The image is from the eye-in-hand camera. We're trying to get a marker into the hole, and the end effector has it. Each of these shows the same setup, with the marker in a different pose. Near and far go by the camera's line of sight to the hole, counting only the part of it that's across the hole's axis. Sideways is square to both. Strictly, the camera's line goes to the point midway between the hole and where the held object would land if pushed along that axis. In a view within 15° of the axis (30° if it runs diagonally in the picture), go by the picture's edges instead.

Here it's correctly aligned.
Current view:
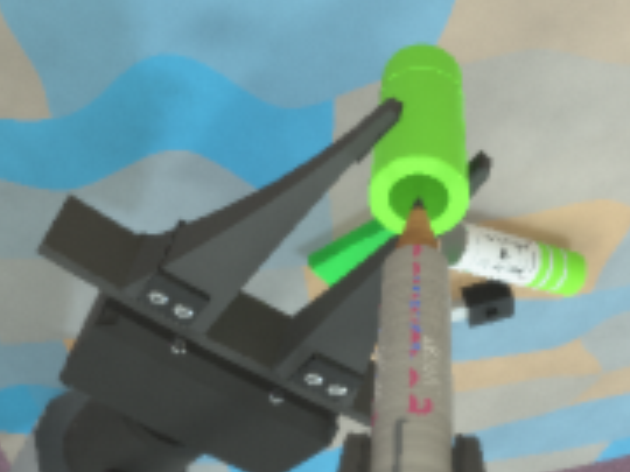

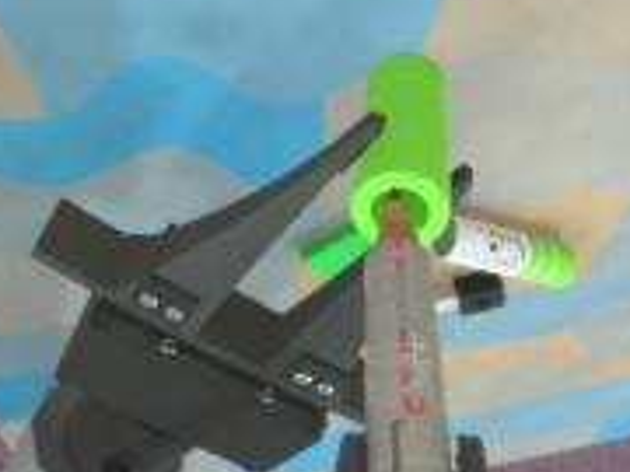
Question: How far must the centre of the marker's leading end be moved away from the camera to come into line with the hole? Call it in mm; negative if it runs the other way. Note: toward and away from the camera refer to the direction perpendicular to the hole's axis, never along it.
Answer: +7
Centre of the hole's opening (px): x=399, y=212
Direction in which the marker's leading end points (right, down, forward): [-0.07, -0.46, 0.88]

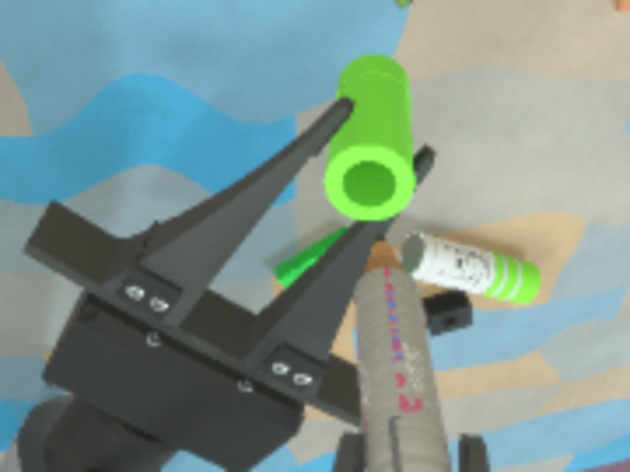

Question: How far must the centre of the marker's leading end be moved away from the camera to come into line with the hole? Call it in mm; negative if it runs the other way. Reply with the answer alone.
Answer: 0
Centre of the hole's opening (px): x=369, y=184
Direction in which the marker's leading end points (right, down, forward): [-0.12, -0.31, 0.94]

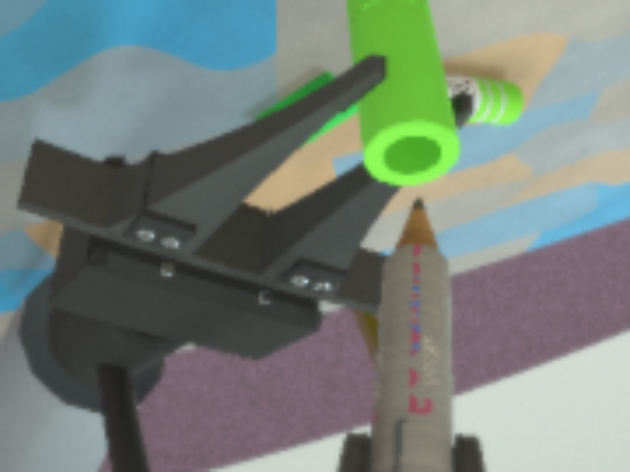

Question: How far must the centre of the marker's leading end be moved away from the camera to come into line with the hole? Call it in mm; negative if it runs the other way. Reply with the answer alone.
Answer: -2
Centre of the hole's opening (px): x=412, y=155
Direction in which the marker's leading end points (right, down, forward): [0.00, -0.43, 0.90]

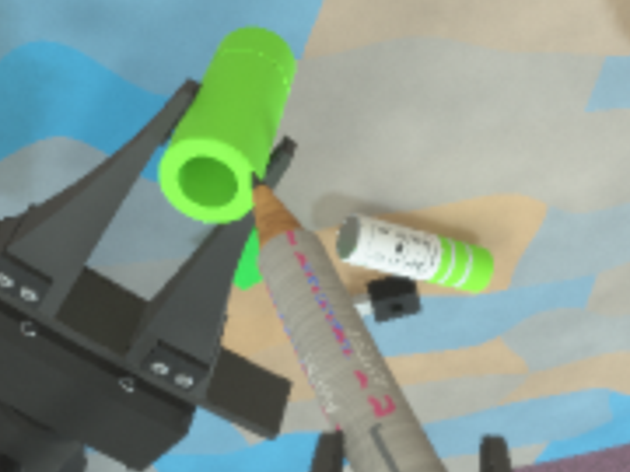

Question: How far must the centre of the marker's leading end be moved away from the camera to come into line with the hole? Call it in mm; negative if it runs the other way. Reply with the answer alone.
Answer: +7
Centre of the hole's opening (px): x=207, y=182
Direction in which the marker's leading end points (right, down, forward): [-0.44, -0.53, 0.72]

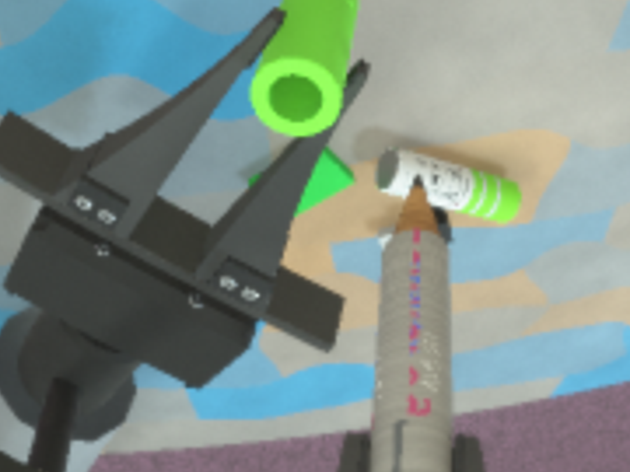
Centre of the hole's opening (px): x=295, y=98
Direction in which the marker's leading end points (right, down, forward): [0.00, -0.51, 0.86]

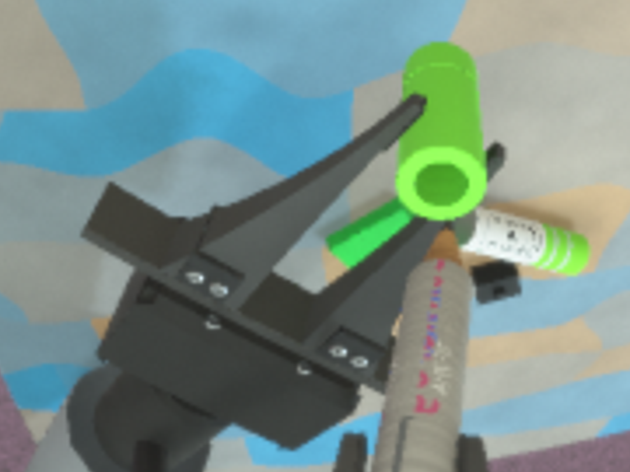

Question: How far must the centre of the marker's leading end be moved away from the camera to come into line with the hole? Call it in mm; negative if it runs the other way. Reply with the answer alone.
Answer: +4
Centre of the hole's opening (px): x=441, y=184
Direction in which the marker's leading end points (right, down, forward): [0.08, -0.35, 0.93]

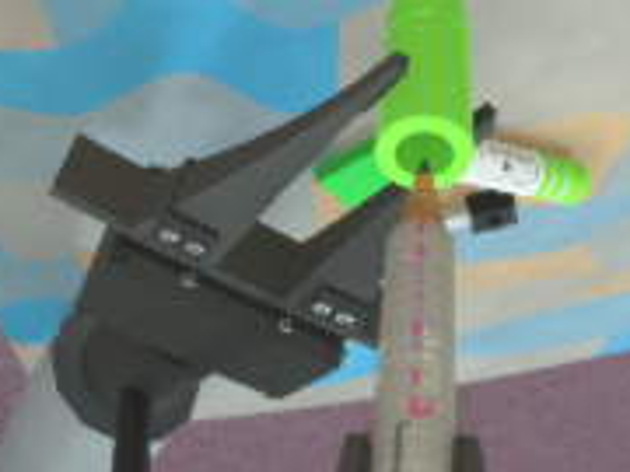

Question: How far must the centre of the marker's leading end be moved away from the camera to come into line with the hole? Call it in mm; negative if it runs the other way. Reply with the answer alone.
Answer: +5
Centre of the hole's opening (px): x=424, y=155
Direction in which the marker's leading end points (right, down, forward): [0.02, -0.56, 0.83]
